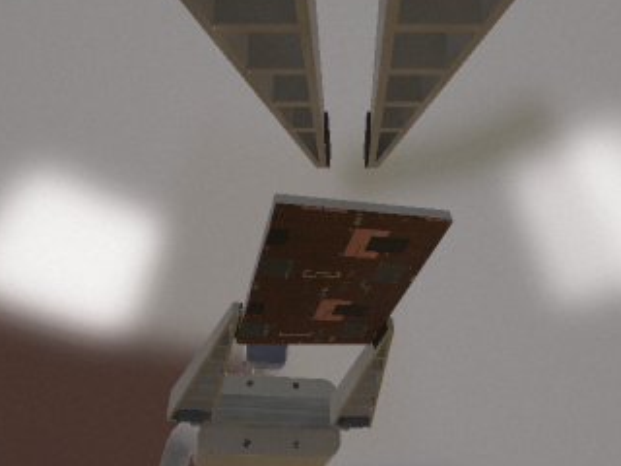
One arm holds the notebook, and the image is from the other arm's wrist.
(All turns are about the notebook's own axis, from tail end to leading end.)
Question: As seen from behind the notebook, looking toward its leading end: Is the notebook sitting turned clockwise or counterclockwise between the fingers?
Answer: clockwise
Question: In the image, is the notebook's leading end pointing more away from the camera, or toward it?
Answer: toward
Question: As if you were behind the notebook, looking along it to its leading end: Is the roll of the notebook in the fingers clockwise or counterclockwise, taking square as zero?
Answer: clockwise
